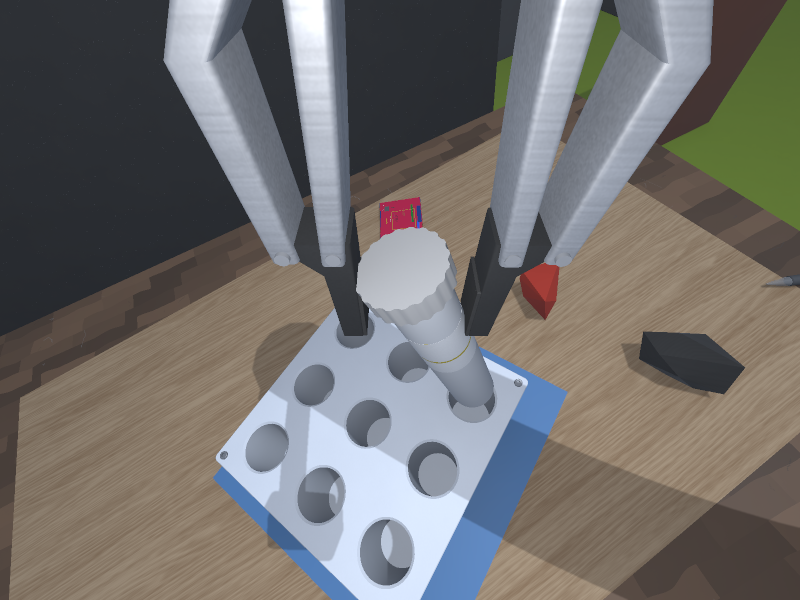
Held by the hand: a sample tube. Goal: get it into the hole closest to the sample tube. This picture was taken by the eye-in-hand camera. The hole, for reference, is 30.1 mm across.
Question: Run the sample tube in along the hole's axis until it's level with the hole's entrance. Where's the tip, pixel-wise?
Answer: [472, 390]
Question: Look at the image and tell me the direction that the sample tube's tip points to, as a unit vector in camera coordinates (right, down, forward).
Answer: [0.35, 0.50, 0.80]
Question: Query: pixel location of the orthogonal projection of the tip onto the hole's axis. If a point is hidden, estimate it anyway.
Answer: [471, 393]
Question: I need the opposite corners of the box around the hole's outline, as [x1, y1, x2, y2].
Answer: [448, 375, 495, 420]
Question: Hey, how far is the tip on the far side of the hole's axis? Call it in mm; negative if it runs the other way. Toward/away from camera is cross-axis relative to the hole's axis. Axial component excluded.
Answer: 4.7
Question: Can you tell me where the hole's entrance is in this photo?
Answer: [471, 397]
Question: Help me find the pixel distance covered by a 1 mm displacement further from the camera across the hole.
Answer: 1.5
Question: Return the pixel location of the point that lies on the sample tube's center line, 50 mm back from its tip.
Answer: [455, 358]
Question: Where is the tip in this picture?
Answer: [472, 386]
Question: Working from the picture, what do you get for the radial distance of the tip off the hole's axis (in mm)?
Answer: 4.7 mm
